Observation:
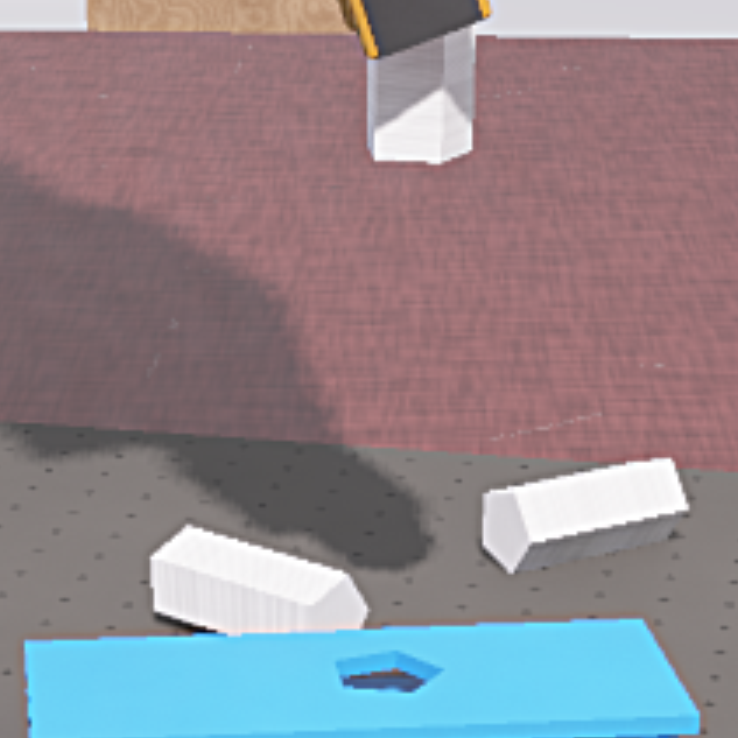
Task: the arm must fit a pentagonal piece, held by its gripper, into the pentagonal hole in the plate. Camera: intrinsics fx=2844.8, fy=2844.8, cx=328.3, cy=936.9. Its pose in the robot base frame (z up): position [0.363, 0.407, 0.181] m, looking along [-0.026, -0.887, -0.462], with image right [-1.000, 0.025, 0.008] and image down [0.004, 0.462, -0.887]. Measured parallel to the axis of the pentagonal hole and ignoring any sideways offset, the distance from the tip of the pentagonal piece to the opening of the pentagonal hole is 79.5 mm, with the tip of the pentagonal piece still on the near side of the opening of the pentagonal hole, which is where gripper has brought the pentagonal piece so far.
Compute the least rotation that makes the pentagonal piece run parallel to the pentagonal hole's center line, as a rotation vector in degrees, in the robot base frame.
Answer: [0, 0, 0]

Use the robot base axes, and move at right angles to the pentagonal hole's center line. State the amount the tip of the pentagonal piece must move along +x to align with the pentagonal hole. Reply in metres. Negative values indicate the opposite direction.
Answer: 0.0032

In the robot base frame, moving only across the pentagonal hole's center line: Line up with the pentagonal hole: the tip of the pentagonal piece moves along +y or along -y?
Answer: +y

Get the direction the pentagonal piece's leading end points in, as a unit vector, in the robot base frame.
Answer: [0.00, 0.00, -1.00]

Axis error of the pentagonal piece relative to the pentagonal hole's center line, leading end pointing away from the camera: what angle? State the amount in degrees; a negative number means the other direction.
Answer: 0.0

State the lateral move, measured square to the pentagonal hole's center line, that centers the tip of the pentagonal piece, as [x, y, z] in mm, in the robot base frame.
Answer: [3.2, 5.8, 0.0]

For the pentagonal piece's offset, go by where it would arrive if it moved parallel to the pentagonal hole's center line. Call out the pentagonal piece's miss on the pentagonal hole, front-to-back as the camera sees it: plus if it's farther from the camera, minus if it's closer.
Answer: +6.0 mm

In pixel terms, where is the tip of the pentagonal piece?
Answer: (415, 150)

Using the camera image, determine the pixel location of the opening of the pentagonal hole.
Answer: (386, 672)

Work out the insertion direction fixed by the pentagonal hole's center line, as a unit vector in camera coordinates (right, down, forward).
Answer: [-0.01, 0.89, 0.46]

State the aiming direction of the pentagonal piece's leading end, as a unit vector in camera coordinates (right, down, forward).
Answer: [-0.01, 0.89, 0.46]

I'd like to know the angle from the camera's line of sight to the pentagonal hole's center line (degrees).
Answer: 67.9 deg

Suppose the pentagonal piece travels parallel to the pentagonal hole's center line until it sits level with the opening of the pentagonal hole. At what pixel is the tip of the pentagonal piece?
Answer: (404, 658)
